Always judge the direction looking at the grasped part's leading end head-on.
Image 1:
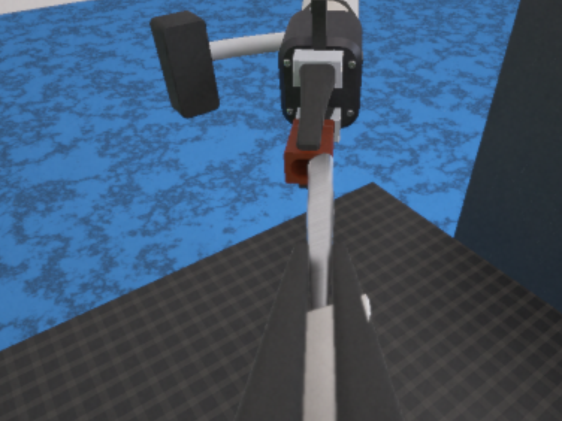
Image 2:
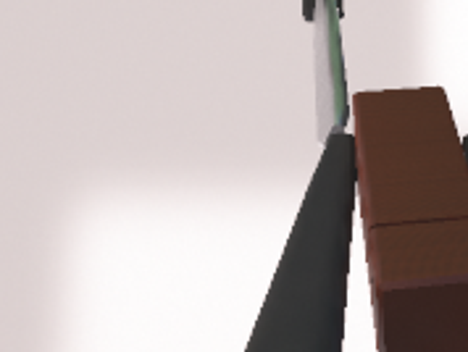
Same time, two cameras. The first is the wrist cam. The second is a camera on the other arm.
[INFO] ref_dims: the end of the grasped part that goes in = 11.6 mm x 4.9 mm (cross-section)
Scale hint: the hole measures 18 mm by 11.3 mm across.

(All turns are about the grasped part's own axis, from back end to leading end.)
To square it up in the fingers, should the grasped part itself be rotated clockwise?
No
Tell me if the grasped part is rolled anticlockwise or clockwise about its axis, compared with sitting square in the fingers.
Clockwise
